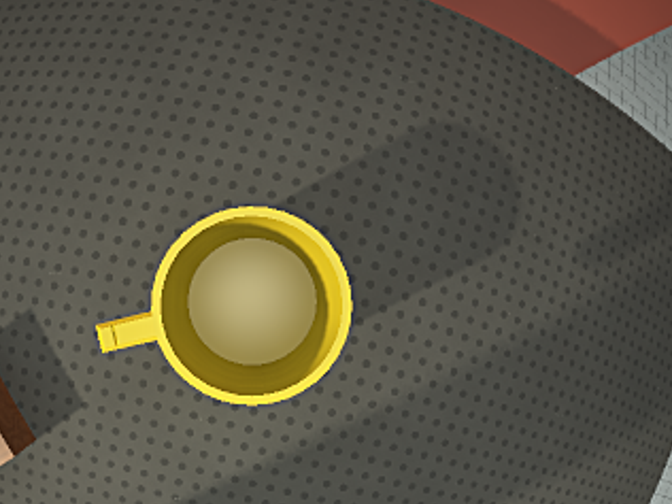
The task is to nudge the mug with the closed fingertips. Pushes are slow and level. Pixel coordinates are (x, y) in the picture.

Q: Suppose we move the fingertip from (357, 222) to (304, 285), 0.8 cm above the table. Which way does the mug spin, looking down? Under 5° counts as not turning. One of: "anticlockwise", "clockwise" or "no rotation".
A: clockwise
